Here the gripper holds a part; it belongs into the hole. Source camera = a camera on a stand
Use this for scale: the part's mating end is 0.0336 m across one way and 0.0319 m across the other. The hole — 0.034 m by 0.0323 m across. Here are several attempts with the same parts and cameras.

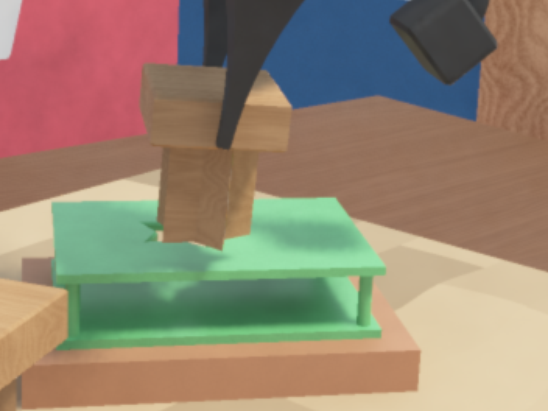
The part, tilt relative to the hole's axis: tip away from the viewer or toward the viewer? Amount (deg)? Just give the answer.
2° away
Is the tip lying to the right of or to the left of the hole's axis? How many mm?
5.6 mm right
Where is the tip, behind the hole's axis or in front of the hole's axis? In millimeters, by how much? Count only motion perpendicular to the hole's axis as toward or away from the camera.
32.3 mm in front
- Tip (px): [200, 232]
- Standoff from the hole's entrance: 10.3 mm

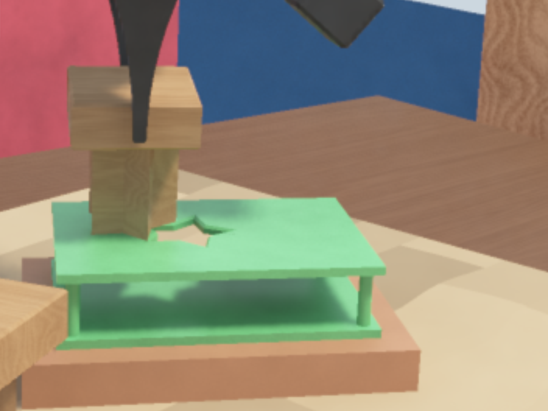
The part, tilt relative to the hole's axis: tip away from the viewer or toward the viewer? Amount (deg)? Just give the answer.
6° away
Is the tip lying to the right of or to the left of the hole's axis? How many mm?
20.7 mm left
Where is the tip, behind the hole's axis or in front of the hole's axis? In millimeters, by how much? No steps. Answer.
3.3 mm behind
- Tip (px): [128, 222]
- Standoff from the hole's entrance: 1.8 mm

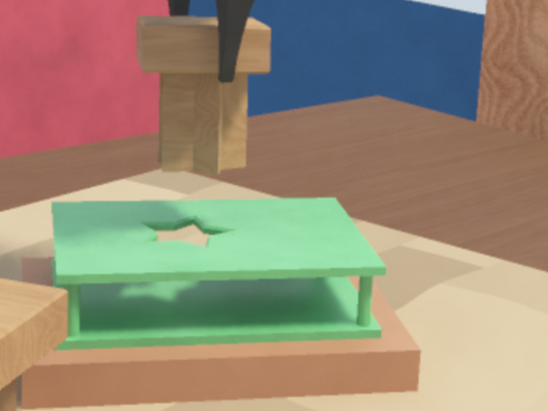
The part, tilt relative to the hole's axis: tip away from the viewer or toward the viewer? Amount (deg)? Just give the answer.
6° toward
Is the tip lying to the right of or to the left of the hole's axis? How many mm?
4.5 mm right
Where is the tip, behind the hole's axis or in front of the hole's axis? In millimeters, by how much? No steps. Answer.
4.0 mm behind
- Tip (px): [198, 166]
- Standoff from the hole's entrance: 23.8 mm

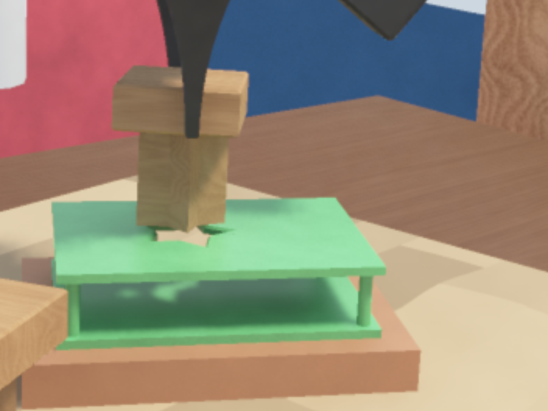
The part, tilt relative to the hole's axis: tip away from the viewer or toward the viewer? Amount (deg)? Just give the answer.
3° toward
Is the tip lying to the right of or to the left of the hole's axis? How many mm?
2.6 mm left
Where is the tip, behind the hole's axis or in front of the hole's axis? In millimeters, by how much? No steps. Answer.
3.8 mm behind
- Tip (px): [177, 220]
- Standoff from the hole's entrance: 2.8 mm

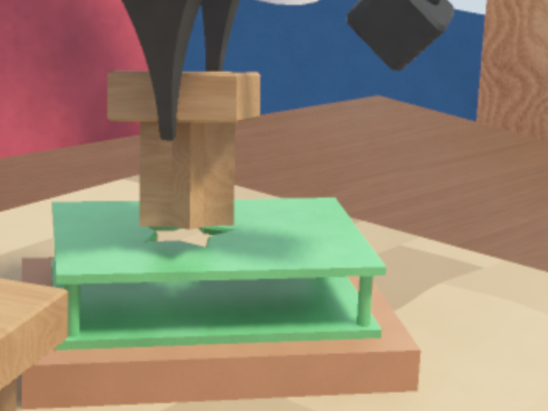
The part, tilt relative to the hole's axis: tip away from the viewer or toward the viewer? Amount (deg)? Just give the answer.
11° toward
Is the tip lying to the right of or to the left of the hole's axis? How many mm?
0.3 mm right
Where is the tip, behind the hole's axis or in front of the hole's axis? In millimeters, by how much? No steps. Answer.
18.8 mm in front
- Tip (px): [185, 223]
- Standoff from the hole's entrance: 9.0 mm

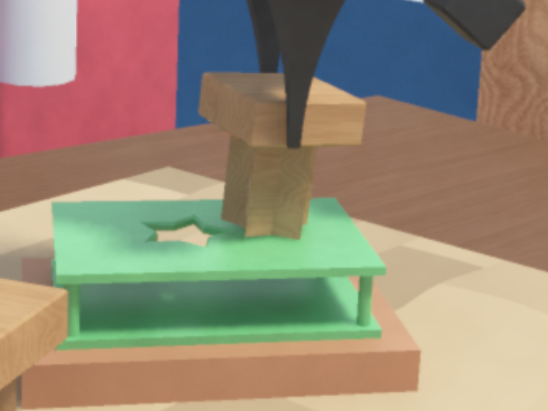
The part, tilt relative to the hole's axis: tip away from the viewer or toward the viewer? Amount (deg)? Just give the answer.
0°
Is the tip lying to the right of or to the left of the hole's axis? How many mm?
30.6 mm right
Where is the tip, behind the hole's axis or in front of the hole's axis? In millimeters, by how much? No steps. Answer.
4.5 mm behind
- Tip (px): [266, 226]
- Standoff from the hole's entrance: 1.3 mm
